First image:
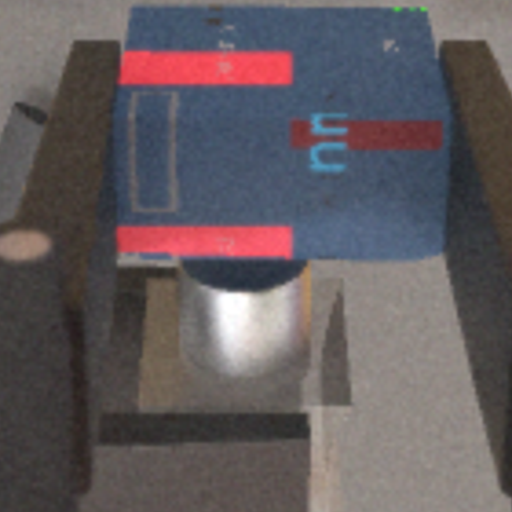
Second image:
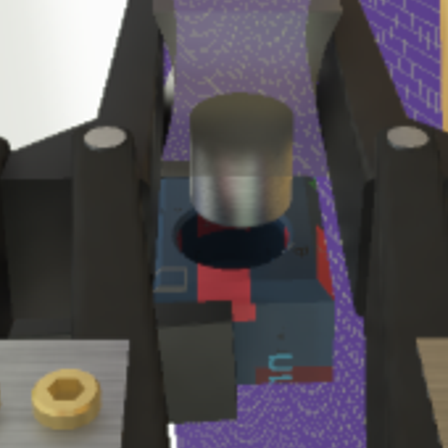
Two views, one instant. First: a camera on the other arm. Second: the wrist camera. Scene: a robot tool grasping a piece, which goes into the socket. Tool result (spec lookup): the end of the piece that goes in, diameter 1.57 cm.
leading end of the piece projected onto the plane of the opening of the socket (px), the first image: (244, 201)
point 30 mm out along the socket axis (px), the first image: (257, 420)
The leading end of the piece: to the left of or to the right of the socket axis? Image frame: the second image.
right
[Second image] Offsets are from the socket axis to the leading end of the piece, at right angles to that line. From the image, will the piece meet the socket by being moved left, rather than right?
Yes
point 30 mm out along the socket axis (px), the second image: (229, 66)
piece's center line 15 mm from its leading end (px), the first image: (245, 360)
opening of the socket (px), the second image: (232, 232)
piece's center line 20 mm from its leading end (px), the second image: (242, 86)
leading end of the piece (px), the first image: (244, 256)
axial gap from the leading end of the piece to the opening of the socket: 7.3 mm
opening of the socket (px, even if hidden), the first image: (259, 207)
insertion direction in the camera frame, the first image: [0.00, -0.88, -0.48]
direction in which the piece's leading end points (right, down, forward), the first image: [-0.01, -0.86, -0.51]
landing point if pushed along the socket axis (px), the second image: (241, 239)
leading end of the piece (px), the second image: (240, 200)
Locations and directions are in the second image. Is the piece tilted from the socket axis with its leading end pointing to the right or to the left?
left
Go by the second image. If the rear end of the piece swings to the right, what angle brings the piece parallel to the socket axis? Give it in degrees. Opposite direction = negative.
-2
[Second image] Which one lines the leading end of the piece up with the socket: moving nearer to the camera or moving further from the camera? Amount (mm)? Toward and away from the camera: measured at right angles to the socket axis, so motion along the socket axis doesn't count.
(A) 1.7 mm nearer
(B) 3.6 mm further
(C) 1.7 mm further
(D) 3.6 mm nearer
C
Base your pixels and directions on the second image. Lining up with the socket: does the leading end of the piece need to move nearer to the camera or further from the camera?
further
